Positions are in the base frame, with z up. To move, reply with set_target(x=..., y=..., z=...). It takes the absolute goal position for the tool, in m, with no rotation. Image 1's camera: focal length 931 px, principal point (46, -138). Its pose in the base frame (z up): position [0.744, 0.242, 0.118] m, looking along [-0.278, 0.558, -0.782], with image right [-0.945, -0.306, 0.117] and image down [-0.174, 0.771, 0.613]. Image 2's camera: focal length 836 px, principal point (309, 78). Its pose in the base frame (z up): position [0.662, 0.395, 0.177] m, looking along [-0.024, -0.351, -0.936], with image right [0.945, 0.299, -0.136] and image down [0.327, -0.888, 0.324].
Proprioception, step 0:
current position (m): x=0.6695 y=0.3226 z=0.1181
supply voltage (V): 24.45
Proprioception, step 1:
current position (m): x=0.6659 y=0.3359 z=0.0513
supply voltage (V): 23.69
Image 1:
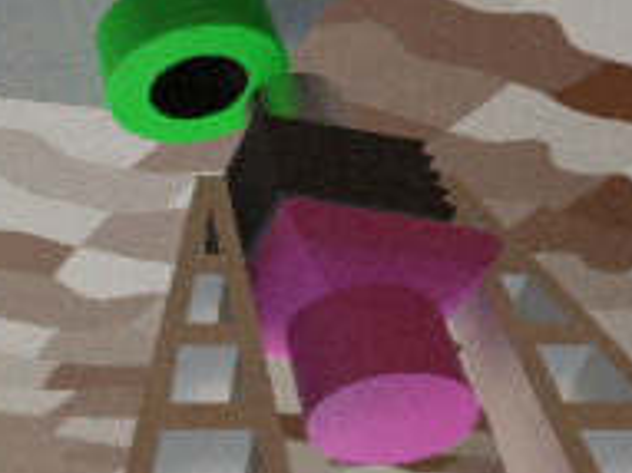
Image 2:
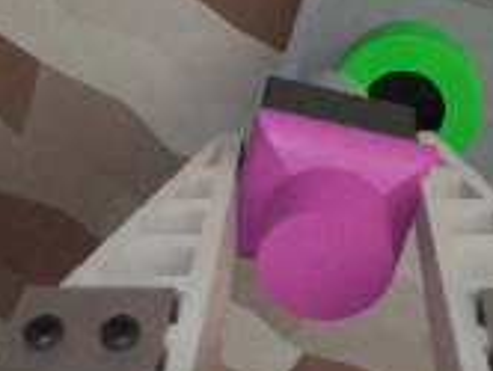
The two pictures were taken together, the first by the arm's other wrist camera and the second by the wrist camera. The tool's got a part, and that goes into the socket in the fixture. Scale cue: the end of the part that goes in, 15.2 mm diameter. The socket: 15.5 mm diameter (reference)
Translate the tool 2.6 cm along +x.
set_target(x=0.6919, y=0.3359, z=0.0513)
